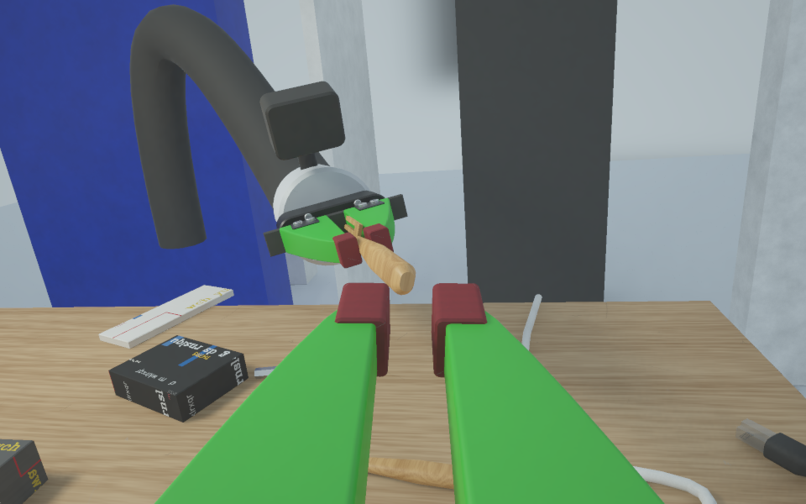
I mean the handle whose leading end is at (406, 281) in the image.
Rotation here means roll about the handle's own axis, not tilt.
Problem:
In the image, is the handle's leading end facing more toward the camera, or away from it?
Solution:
toward
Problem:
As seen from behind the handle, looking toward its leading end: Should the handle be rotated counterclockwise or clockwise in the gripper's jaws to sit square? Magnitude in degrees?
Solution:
25° clockwise
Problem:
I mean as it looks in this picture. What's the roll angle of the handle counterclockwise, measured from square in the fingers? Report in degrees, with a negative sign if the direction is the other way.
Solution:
-25
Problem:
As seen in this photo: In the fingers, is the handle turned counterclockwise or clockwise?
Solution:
clockwise
